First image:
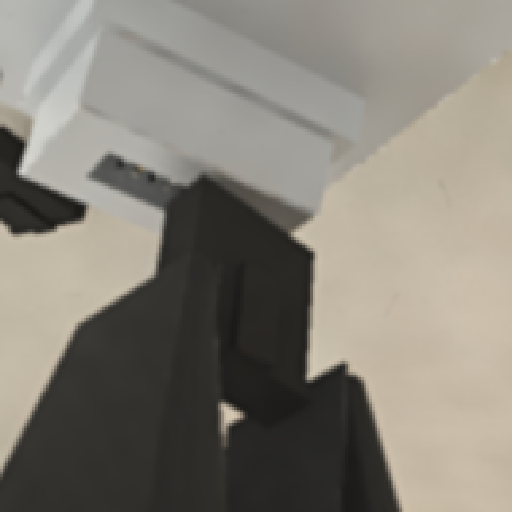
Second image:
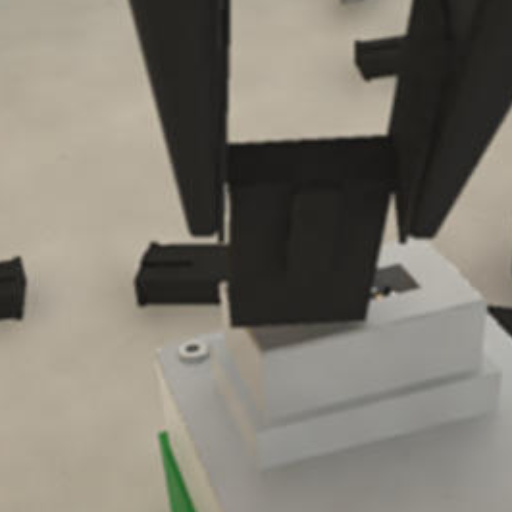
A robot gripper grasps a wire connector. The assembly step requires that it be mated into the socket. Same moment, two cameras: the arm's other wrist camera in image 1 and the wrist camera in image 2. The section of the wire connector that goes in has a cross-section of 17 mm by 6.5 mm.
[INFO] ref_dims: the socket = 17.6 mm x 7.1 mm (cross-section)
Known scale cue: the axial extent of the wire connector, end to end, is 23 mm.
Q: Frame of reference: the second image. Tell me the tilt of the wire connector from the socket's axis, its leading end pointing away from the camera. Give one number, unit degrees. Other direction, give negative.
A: 16.5
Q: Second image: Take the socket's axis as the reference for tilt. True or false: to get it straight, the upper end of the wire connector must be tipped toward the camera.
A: False
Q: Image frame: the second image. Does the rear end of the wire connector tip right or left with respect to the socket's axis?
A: right
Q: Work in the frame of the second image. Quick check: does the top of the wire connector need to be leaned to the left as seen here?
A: Yes.
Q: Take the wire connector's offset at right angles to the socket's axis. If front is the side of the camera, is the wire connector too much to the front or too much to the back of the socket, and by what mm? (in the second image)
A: Too much to the front, 6 mm.
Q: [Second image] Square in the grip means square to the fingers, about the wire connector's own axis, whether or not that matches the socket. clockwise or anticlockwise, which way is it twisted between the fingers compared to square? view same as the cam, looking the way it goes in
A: anticlockwise
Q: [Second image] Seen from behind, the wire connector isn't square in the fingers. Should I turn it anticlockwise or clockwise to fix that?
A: clockwise
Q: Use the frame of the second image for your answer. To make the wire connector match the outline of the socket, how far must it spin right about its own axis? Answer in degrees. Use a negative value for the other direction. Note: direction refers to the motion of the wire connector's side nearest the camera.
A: 11.8
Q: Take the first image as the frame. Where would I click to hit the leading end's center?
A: (242, 226)
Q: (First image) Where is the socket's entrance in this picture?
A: (167, 196)
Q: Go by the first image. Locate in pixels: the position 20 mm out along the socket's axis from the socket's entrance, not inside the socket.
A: (126, 349)
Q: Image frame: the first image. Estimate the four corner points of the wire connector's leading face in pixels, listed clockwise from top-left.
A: (166, 201), (203, 170), (315, 250), (277, 277)
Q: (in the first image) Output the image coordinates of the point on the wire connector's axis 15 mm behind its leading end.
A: (231, 321)
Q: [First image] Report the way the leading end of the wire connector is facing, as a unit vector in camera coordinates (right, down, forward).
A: [0.00, -0.75, 0.66]
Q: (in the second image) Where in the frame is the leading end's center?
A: (295, 306)
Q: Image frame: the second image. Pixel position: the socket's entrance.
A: (347, 290)
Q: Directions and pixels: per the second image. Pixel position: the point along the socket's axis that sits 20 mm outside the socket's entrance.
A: (346, 141)
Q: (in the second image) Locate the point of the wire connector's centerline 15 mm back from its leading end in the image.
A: (305, 216)
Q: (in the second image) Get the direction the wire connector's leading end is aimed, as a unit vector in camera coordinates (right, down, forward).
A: [0.02, 0.51, 0.86]
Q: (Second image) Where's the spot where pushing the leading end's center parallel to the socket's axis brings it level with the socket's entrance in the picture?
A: (295, 318)
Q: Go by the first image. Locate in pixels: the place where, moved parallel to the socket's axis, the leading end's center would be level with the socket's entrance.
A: (245, 213)
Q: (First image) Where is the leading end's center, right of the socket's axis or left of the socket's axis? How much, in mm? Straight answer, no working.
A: 9 mm right
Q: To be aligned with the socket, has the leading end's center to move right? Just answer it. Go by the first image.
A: no
